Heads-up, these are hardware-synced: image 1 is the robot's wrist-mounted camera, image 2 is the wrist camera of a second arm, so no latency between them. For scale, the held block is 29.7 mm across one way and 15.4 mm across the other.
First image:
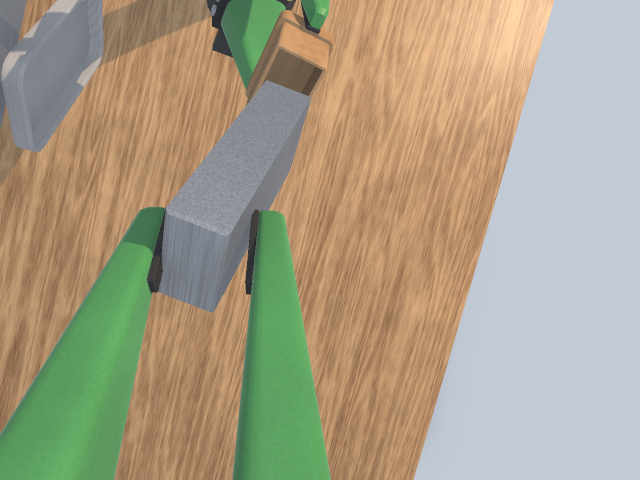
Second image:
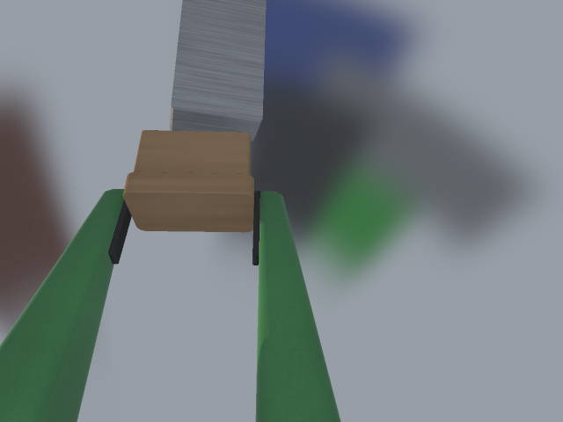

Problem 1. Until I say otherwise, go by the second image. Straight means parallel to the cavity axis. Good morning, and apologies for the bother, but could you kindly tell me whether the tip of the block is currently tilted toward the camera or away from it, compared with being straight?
Away
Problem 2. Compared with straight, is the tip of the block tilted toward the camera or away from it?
The tip is tilted 12° away from the camera.
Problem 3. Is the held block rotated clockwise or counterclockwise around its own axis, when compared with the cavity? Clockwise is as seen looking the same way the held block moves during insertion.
counterclockwise
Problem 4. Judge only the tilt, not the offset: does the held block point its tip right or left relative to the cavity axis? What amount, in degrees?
right, 1 deg
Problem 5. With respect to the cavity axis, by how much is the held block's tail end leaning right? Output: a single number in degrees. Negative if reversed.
-1
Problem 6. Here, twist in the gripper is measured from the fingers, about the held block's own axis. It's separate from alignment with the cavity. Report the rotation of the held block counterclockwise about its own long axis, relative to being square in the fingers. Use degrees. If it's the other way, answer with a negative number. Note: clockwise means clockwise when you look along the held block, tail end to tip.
-13
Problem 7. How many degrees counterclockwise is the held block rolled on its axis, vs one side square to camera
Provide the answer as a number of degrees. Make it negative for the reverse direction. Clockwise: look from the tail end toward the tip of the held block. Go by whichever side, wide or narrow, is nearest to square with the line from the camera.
5
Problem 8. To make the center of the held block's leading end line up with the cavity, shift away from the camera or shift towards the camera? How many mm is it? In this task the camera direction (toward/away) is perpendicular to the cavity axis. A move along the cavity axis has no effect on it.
towards, 1 mm
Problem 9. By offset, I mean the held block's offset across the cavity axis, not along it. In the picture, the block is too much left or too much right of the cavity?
Too much right
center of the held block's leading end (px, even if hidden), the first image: (279, 126)
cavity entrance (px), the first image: (282, 95)
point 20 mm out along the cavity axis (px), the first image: (276, 127)
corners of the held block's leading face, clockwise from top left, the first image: (269, 82), (309, 97), (289, 166), (253, 152)
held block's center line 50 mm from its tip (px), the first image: (223, 214)
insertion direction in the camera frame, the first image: [0.06, -0.71, 0.70]
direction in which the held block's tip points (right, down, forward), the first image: [0.24, -0.63, 0.74]
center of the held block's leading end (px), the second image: (214, 126)
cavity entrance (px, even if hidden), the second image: (199, 150)
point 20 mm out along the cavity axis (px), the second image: (204, 104)
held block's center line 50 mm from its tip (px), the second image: (223, 10)
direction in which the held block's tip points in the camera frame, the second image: [-0.01, 0.94, -0.35]
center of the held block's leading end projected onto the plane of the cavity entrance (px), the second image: (212, 154)
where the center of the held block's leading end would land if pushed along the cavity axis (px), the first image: (283, 107)
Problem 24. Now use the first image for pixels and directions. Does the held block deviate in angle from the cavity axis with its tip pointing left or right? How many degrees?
right, 12 deg
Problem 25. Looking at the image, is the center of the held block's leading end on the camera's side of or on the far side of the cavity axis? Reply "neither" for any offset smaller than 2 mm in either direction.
far side
